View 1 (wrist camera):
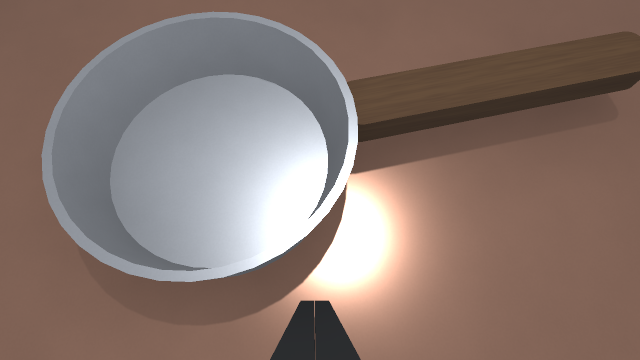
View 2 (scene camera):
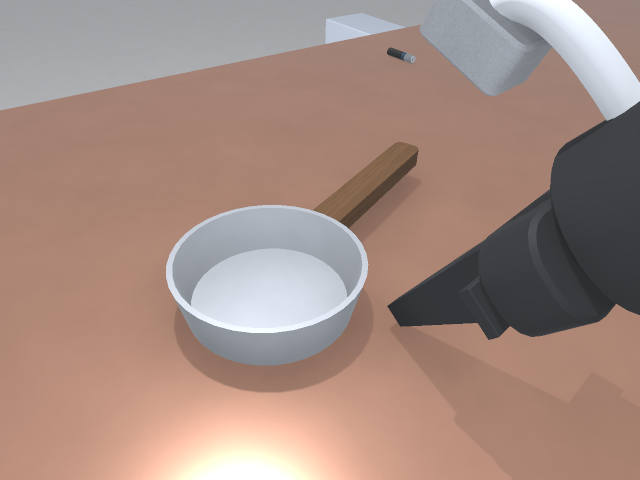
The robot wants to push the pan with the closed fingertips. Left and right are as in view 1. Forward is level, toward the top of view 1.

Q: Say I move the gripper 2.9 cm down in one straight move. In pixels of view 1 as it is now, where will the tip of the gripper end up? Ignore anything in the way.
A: (314, 322)

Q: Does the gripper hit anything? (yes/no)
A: yes
